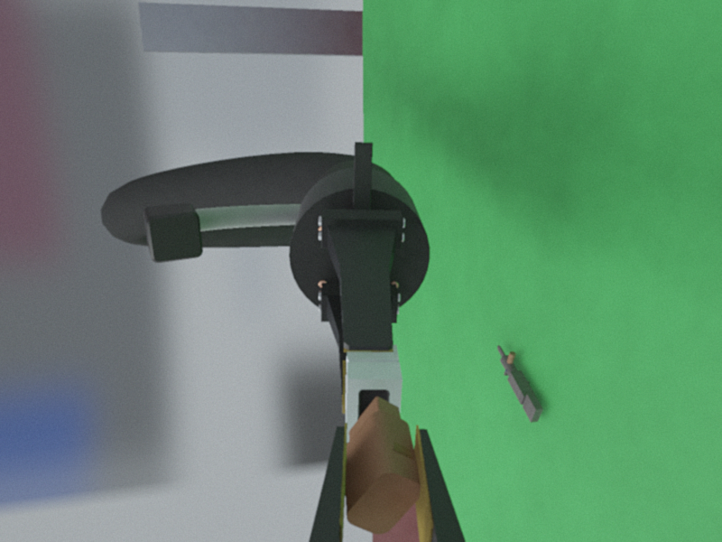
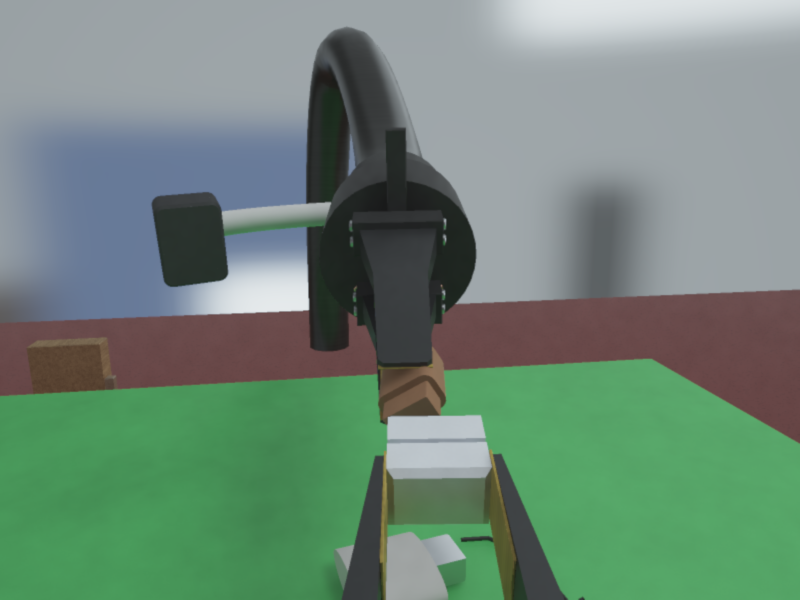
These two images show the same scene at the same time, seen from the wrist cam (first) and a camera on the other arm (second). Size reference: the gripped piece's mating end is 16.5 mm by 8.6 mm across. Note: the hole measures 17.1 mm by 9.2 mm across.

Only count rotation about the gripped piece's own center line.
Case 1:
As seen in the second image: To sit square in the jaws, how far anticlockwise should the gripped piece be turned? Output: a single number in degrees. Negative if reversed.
-32

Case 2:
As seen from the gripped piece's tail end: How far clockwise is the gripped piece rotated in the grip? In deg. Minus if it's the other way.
32

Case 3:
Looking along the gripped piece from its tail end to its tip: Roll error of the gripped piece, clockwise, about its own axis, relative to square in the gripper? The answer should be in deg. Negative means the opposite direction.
32

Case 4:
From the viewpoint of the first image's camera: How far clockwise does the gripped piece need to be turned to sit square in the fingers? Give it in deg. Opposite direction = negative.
-32
